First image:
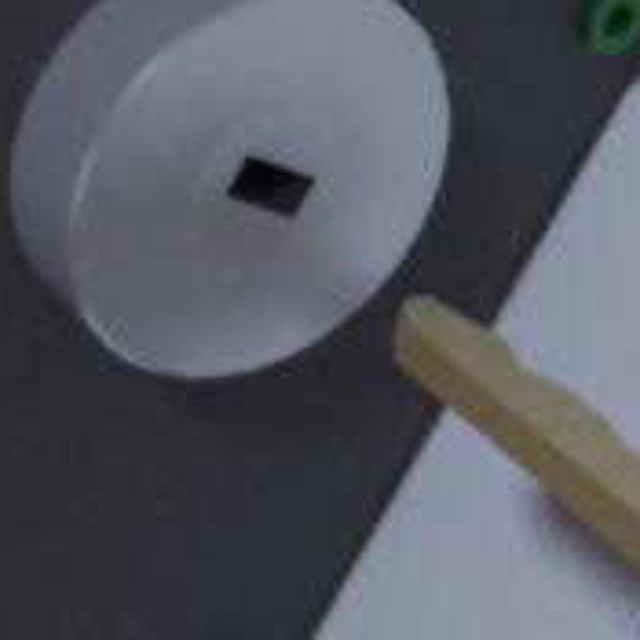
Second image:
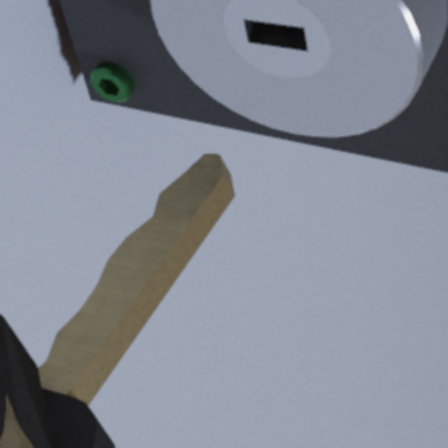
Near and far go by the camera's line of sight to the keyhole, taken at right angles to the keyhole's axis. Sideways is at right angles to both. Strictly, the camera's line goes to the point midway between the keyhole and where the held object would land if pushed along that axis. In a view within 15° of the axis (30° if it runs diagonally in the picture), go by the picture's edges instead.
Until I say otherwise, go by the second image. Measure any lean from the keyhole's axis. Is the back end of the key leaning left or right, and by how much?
Left, 3°

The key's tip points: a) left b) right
b

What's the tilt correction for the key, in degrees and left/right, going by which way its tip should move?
3° left

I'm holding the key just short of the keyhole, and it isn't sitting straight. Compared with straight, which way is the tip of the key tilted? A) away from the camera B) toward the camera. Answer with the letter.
B

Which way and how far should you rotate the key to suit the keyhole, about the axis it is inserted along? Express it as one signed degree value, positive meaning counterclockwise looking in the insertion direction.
-17°

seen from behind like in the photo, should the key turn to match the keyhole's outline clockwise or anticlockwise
clockwise

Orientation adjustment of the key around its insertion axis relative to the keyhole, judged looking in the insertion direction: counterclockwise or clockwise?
clockwise

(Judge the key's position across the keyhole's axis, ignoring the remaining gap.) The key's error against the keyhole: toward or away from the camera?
Toward

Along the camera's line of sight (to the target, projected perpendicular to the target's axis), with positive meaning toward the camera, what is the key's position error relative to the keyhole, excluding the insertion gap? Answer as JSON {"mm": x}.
{"mm": 1.1}

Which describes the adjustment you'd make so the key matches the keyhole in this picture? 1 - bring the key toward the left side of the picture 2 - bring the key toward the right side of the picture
1
